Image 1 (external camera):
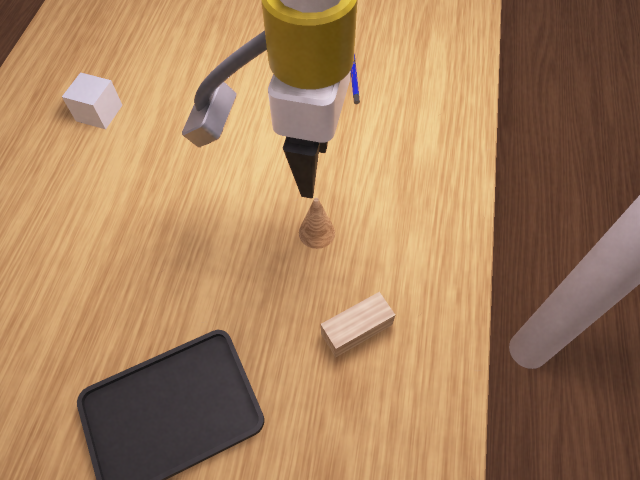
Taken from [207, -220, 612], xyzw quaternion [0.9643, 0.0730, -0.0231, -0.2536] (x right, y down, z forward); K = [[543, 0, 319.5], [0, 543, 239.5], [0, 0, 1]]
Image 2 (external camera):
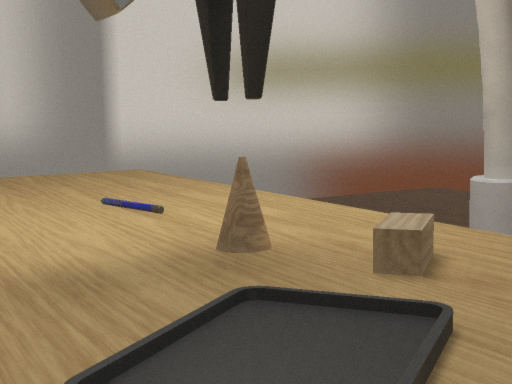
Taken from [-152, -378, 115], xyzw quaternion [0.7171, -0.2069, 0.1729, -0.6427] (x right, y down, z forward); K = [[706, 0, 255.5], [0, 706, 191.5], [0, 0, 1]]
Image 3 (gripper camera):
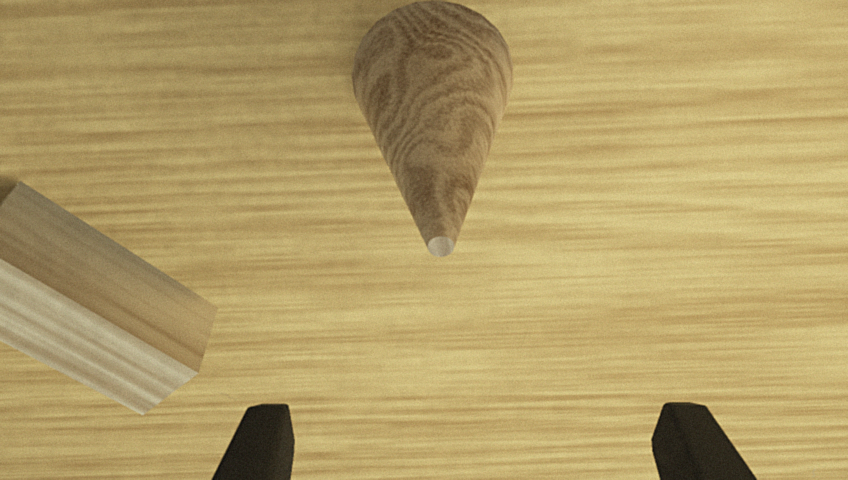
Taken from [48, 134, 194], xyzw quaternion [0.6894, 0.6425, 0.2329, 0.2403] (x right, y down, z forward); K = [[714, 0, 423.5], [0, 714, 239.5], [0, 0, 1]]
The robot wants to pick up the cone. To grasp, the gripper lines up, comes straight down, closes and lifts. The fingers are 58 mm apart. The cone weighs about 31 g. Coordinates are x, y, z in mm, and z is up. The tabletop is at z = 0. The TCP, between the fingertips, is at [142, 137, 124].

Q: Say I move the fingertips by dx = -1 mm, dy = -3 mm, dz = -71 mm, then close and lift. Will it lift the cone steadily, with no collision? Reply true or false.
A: true

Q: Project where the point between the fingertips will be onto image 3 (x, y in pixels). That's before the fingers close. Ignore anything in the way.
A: [439, 170]

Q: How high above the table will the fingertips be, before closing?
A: 54 mm

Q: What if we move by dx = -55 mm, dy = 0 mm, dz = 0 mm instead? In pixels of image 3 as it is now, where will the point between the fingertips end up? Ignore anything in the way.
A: [465, 121]

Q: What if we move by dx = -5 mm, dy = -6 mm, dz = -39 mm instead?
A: [431, 246]

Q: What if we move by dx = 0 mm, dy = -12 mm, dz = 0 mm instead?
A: [397, 427]
